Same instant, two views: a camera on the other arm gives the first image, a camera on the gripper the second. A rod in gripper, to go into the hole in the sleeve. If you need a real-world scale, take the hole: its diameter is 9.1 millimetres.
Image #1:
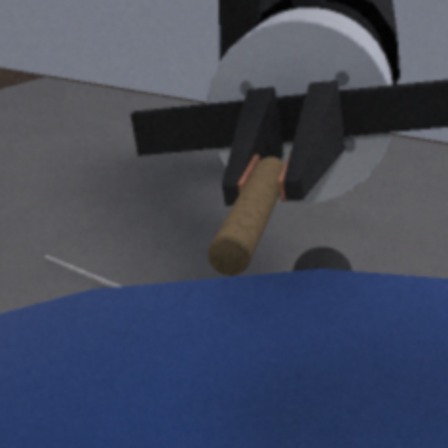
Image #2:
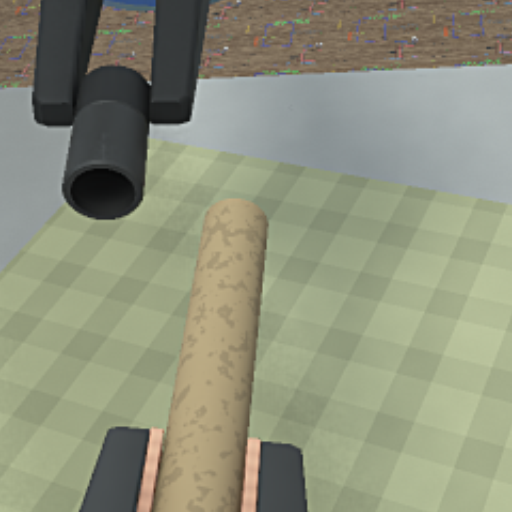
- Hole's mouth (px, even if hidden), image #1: (322, 274)
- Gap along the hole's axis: 7.5 mm
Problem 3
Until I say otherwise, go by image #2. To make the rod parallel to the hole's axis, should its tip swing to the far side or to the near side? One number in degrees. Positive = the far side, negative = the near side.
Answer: -4
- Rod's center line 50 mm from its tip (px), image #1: (268, 178)
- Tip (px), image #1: (228, 257)
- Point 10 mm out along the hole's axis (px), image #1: (322, 257)
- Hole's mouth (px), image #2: (102, 192)
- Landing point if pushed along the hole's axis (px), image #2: (235, 185)
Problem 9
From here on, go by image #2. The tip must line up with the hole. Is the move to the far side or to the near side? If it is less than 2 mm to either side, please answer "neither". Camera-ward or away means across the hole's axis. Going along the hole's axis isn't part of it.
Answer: Far side
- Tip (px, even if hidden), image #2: (236, 221)
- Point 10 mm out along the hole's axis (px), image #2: (96, 242)
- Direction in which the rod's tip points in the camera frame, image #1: [-0.13, 0.29, -0.95]
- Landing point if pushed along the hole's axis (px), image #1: (223, 270)
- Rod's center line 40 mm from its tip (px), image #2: (203, 459)
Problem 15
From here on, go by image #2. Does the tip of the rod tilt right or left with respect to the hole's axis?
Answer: Right
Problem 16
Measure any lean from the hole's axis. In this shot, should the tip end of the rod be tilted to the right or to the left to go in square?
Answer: It should be tilted to the left.
